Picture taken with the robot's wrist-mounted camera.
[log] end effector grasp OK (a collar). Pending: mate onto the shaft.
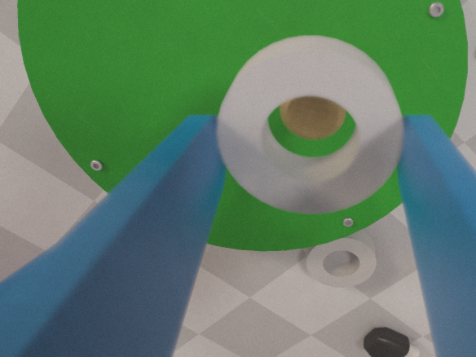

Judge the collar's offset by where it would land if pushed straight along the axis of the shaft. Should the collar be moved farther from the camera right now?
Yes
